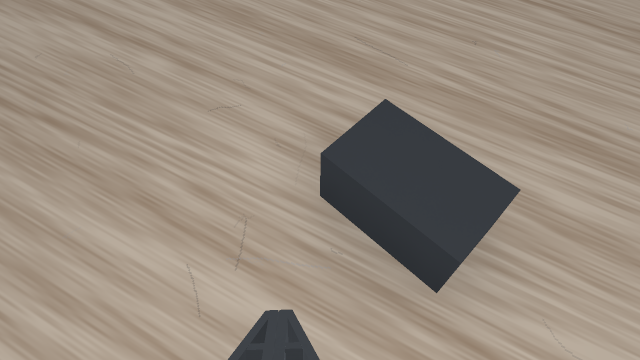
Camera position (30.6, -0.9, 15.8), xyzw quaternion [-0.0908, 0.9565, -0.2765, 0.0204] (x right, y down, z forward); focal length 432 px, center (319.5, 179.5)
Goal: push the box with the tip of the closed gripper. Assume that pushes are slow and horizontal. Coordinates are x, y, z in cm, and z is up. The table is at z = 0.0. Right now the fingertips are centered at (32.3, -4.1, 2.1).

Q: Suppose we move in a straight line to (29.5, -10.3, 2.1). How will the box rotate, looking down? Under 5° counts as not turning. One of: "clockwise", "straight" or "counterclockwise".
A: clockwise

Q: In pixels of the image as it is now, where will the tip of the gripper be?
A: (389, 172)

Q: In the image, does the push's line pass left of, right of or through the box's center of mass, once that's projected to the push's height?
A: Left of it
